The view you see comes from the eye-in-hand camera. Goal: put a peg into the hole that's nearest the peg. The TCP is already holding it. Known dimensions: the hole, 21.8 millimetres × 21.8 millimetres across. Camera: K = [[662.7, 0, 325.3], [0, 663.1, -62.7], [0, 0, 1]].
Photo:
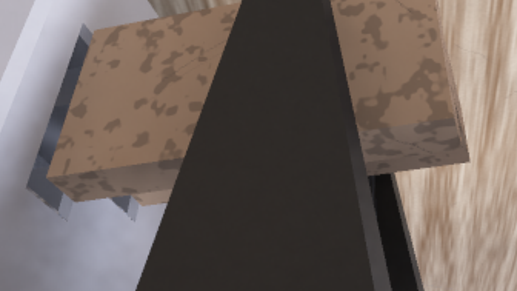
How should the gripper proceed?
Shift the peg 0.8 mm further from the camera. Then slide it straight in.
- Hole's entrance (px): (104, 144)
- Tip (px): (113, 140)
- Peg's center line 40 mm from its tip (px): (406, 94)
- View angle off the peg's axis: 60 degrees
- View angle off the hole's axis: 59 degrees
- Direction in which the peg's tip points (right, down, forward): [-0.96, 0.20, 0.18]
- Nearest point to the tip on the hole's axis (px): (116, 142)
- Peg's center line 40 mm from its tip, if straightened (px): (406, 94)
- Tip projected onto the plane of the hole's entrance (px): (100, 142)
